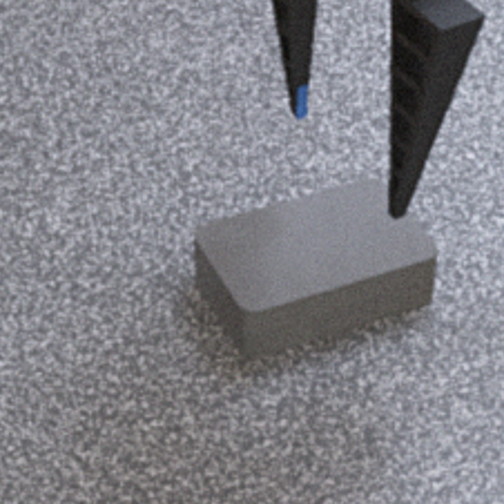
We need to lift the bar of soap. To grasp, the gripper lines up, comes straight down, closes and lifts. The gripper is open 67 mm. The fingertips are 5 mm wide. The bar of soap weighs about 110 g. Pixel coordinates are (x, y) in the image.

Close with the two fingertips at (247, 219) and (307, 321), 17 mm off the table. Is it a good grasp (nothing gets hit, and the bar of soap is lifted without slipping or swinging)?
Yes.
